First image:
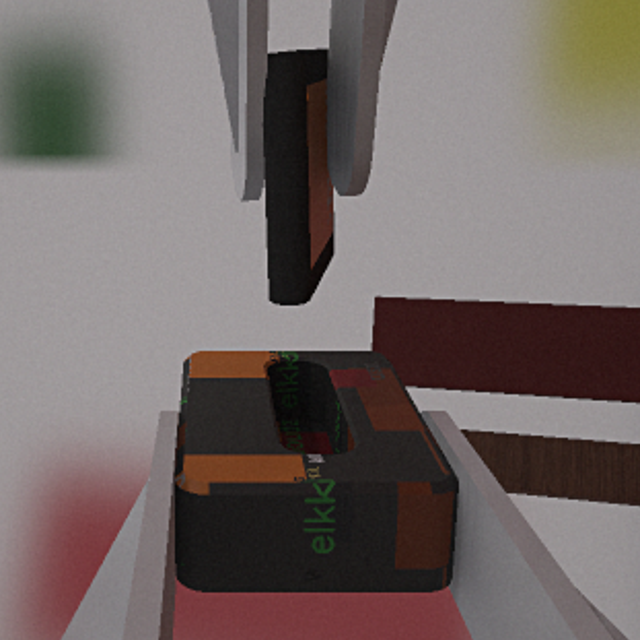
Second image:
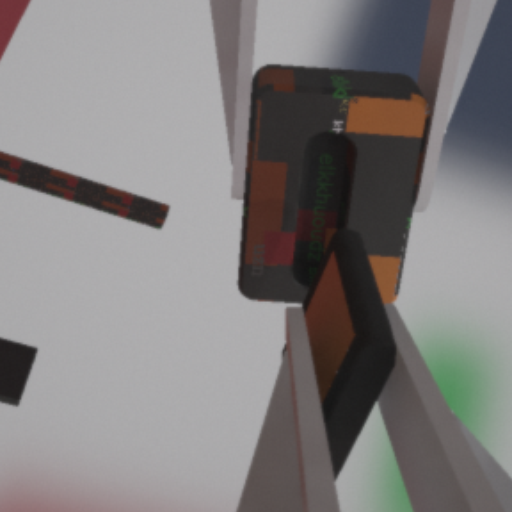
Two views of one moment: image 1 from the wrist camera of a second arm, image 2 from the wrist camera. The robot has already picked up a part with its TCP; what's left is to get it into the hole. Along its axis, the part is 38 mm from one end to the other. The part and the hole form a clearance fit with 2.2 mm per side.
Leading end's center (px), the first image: (304, 276)
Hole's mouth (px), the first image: (306, 399)
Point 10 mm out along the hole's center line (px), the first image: (308, 342)
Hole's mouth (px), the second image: (322, 214)
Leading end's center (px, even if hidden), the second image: (320, 298)
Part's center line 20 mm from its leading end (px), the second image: (331, 357)
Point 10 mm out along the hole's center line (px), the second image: (325, 235)
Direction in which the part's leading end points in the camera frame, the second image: [-0.04, -0.42, 0.91]
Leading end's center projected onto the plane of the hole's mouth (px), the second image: (315, 255)
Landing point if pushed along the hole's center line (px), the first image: (302, 375)
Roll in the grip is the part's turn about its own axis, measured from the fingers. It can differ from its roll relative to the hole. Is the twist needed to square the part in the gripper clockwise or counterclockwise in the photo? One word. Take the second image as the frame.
counterclockwise
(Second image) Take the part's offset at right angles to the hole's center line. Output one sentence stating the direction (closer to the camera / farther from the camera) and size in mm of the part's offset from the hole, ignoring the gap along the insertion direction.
The part is 10.6 mm farther from the camera.
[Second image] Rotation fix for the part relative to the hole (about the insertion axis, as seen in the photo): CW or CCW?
CCW
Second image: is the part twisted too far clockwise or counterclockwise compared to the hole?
clockwise
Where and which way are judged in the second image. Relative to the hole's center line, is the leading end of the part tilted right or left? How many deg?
3° left
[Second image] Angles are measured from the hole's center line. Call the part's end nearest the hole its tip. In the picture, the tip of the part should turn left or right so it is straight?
right
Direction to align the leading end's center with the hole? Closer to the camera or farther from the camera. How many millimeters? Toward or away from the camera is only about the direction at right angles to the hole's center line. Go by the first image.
10.9 mm closer
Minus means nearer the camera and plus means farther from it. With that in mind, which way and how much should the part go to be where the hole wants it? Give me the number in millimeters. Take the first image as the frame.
-10.9 mm
